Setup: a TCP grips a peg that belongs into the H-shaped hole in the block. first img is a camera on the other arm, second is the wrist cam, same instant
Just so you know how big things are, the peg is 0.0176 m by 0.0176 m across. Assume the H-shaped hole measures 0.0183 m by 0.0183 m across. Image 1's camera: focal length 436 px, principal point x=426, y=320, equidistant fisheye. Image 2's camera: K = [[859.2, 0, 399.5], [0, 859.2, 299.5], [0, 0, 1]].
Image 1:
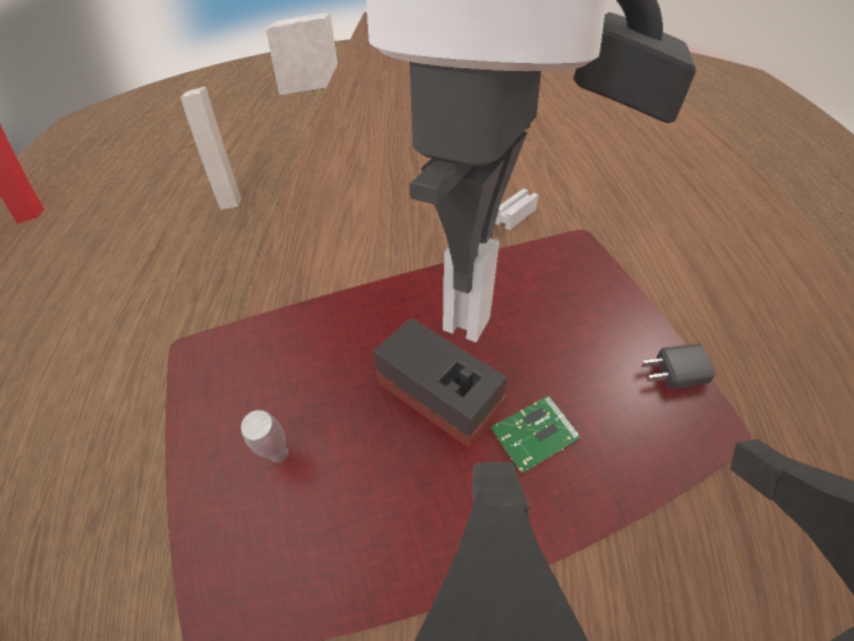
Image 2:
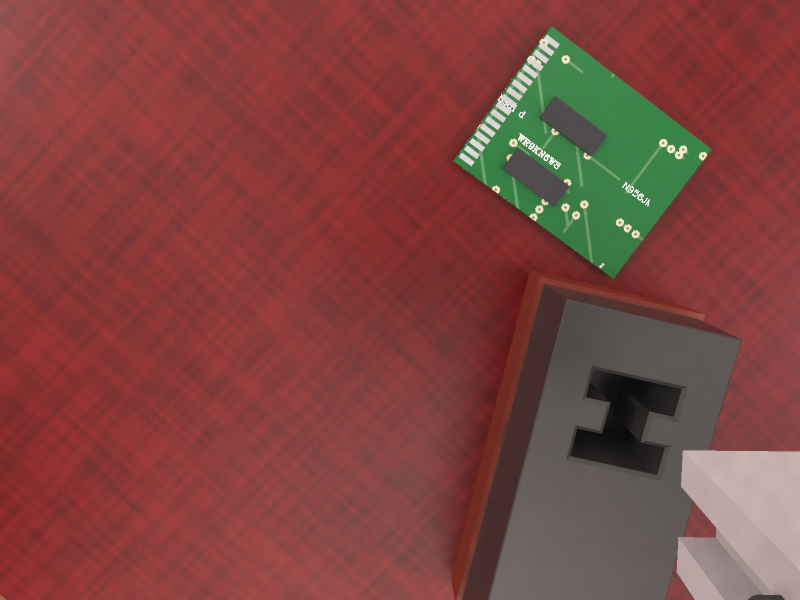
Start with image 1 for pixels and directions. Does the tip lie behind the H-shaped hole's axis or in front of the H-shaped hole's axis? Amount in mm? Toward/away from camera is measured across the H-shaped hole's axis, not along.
In front, 2.2 mm
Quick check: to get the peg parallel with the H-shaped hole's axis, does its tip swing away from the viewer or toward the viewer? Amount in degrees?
Away, 2.1°
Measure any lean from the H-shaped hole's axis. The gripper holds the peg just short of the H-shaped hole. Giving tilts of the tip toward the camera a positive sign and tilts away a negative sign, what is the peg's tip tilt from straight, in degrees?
+2.1°
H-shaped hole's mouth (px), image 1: x=460, y=378
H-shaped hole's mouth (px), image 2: x=626, y=423
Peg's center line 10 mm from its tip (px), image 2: x=773, y=543
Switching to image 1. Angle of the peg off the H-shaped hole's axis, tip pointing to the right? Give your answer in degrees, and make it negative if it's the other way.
-1.5
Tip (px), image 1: x=466, y=323
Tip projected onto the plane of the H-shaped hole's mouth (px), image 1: x=464, y=381
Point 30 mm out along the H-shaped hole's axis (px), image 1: x=461, y=347
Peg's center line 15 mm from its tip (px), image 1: x=468, y=302
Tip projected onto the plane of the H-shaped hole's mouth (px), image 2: x=632, y=408
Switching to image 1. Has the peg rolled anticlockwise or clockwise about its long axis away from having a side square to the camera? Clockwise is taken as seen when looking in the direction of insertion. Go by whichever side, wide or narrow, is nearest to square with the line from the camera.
Clockwise
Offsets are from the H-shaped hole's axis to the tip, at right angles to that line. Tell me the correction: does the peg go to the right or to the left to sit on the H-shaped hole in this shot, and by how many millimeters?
To the left, 2.6 millimeters
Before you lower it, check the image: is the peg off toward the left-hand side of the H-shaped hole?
No
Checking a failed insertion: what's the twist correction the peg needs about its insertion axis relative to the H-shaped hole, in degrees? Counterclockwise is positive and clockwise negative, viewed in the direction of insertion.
-12.9°
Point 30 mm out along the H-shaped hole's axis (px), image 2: x=678, y=477
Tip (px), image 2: x=743, y=512
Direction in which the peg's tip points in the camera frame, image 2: [0.02, -0.14, 0.99]
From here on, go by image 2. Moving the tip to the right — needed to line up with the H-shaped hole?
No
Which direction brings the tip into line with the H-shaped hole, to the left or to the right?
Left
